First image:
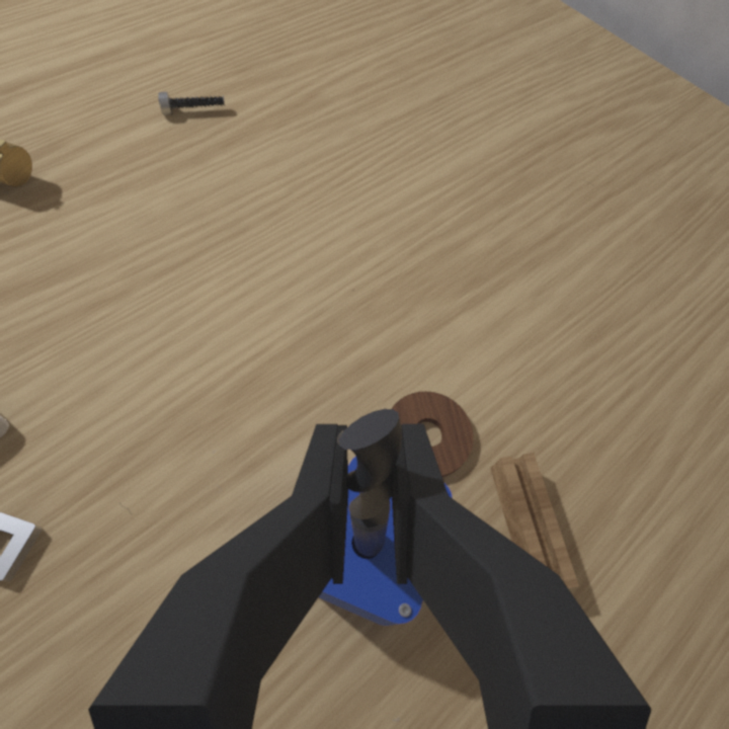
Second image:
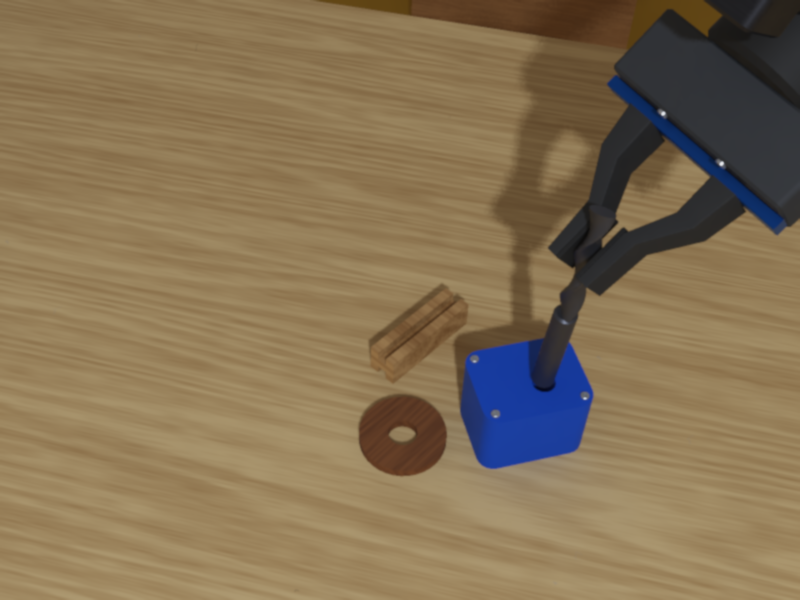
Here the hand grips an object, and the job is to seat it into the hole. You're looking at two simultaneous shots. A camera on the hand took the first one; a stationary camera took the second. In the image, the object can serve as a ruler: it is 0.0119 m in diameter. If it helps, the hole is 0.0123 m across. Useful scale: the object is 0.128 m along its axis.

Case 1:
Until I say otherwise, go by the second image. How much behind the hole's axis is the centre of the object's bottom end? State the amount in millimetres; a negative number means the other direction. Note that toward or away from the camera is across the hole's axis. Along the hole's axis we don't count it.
0.2
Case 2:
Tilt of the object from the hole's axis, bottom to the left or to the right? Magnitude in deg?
5 deg left
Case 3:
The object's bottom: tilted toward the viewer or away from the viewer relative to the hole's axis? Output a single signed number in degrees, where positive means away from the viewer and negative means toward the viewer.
3
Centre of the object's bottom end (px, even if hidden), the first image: x=369, y=540
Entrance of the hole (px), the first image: x=366, y=542
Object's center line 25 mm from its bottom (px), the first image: x=369, y=529
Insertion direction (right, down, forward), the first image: [-0.09, 0.47, 0.88]
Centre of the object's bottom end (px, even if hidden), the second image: x=542, y=379
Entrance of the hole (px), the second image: x=543, y=382
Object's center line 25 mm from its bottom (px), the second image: x=552, y=351
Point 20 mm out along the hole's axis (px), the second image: x=548, y=358
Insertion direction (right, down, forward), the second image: [-0.02, 0.66, 0.75]
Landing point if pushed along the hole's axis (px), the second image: x=541, y=381
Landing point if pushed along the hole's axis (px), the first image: x=369, y=541
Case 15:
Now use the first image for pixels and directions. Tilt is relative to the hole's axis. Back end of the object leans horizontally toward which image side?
Left
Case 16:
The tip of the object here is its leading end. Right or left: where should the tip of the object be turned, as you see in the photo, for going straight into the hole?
left
